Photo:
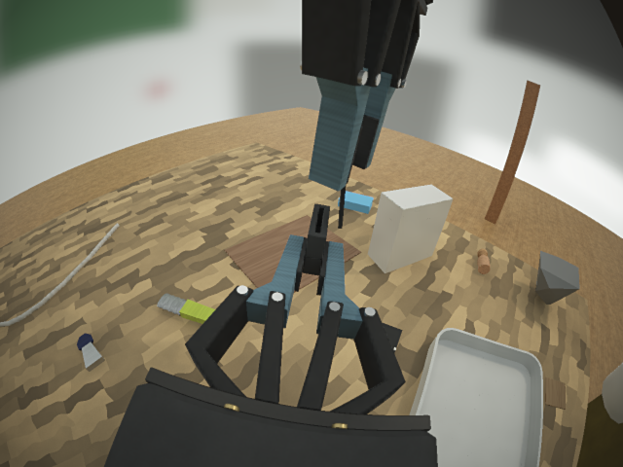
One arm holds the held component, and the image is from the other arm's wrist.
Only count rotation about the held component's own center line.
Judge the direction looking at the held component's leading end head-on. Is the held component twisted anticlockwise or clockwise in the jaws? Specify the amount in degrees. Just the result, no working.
23° clockwise
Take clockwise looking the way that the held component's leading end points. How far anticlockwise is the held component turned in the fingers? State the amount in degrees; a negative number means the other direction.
23
